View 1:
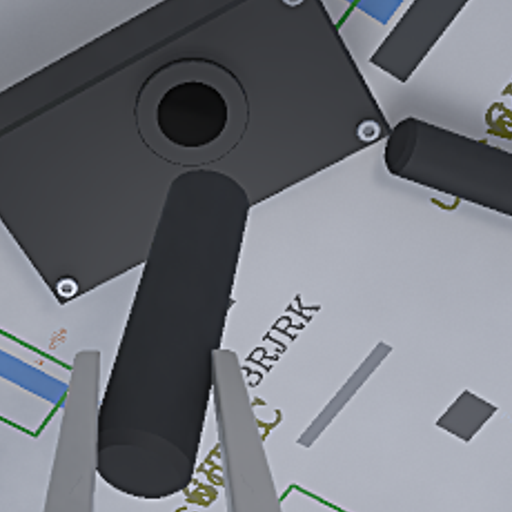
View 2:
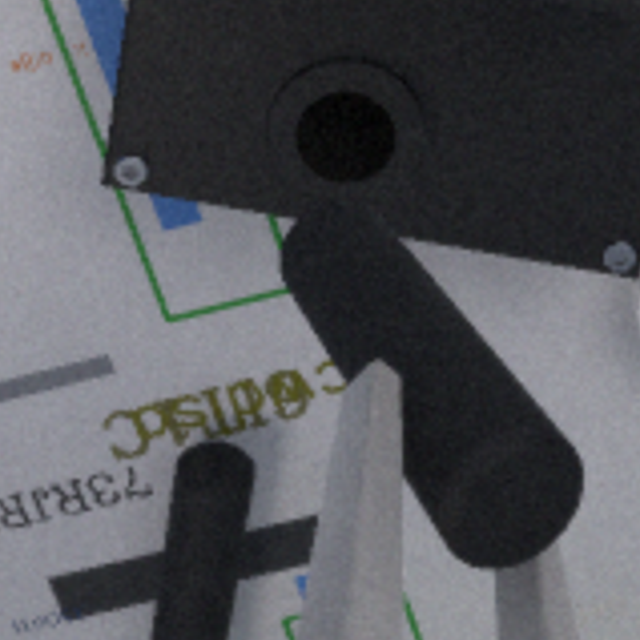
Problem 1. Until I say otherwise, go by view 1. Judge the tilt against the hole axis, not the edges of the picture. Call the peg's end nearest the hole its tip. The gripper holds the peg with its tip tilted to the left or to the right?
The tip is tilted to the right.
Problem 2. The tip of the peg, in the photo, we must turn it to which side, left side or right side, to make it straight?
left
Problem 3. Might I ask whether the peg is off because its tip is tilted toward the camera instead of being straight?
Yes
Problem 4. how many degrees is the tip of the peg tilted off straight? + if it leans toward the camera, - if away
+13.6°
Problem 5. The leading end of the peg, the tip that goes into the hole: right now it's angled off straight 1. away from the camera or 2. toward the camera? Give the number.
2
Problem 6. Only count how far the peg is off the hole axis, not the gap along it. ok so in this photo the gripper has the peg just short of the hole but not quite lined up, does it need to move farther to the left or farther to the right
farther to the left
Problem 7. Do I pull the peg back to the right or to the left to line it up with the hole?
left
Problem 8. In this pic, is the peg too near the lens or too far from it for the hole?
Too far
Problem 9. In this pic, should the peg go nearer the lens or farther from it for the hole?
Nearer
